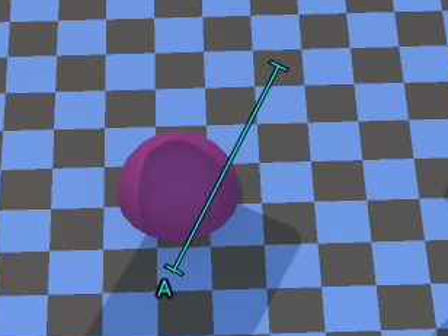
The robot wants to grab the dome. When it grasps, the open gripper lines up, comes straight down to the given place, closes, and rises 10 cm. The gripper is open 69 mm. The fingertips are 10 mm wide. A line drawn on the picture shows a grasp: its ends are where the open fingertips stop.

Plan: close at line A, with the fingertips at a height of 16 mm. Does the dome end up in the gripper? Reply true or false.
false
